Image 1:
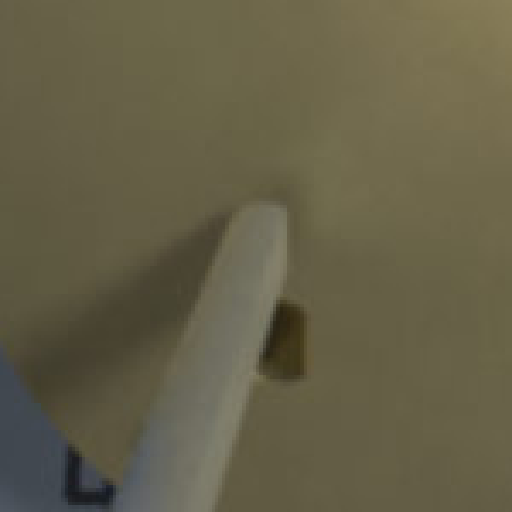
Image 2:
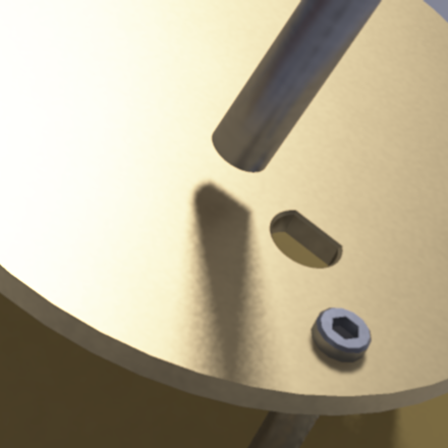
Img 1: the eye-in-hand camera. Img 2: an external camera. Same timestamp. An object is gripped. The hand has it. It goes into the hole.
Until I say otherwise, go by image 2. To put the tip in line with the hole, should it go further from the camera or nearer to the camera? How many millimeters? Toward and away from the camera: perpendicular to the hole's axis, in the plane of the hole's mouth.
nearer, 3 mm
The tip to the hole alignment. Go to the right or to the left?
right
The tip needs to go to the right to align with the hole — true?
yes
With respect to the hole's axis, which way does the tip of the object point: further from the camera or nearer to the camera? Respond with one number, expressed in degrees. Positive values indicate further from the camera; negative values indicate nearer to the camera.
-7
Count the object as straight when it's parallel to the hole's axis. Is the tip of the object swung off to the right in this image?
No.
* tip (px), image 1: (264, 238)
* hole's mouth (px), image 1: (278, 342)
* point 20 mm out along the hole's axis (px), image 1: (216, 424)
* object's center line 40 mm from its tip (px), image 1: (192, 442)
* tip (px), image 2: (238, 151)
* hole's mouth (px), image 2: (306, 238)
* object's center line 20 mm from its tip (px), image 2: (329, 17)
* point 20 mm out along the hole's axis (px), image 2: (378, 110)
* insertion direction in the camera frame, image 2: [-0.38, 0.65, 0.66]
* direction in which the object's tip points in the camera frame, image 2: [-0.50, 0.67, 0.55]
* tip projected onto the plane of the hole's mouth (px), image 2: (224, 177)
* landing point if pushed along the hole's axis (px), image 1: (276, 225)
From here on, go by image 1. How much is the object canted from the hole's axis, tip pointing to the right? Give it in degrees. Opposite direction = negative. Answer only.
-8
